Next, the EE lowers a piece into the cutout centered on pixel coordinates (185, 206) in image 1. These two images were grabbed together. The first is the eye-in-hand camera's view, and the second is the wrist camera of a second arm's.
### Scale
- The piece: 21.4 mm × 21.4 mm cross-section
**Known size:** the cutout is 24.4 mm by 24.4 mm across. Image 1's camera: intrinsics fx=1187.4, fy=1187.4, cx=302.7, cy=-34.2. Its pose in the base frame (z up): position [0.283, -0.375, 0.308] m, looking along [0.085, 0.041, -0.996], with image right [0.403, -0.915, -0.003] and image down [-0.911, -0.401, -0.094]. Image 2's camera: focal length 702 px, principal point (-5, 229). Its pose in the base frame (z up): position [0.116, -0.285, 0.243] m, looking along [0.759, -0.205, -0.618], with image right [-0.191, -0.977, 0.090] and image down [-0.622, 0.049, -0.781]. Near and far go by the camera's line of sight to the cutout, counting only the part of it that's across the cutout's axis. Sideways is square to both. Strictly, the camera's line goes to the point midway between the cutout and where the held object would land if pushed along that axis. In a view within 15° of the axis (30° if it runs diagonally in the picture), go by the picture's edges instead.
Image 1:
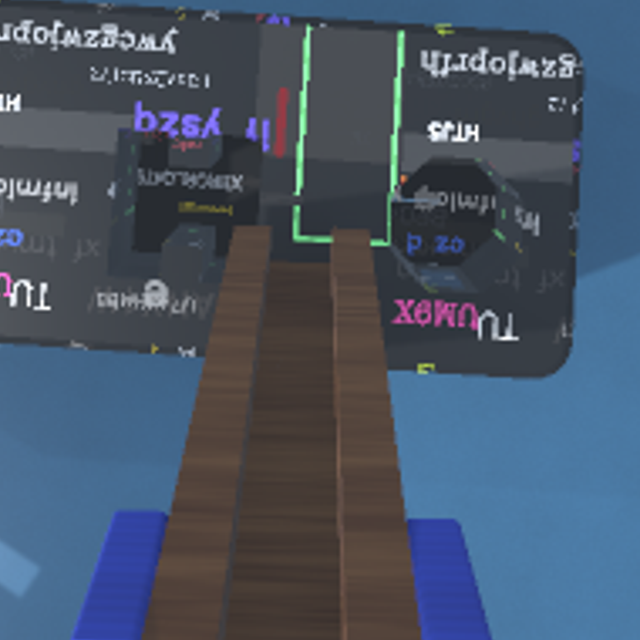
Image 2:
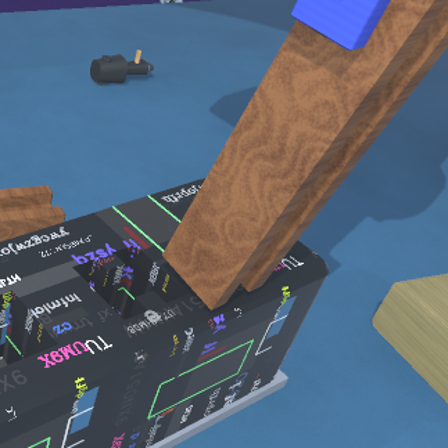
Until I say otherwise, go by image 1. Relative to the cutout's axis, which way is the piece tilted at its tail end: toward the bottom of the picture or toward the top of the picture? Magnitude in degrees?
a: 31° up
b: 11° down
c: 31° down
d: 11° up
b
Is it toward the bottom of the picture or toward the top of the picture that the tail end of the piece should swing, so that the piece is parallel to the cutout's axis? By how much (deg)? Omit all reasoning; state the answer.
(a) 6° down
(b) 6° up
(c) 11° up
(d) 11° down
c
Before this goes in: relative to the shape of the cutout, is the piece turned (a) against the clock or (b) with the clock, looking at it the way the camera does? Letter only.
a
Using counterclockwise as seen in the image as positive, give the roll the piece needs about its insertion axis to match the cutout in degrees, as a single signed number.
-2
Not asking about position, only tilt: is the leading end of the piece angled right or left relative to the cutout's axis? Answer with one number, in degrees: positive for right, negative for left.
1
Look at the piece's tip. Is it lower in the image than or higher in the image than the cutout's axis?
Lower
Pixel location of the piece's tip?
(300, 289)
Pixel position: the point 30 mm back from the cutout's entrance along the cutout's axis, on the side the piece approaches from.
(163, 229)
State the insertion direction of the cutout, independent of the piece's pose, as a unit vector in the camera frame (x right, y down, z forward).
[0.00, 0.09, 1.00]
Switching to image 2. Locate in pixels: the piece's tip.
(210, 272)
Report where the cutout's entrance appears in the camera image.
(129, 280)
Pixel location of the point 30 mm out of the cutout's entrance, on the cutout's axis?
(153, 197)
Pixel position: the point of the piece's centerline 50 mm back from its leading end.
(296, 144)
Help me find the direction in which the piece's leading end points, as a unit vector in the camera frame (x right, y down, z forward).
[-0.19, 0.66, 0.73]
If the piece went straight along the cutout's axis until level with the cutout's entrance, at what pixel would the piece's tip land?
(205, 284)
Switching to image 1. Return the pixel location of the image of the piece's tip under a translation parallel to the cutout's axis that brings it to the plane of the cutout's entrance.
(300, 284)
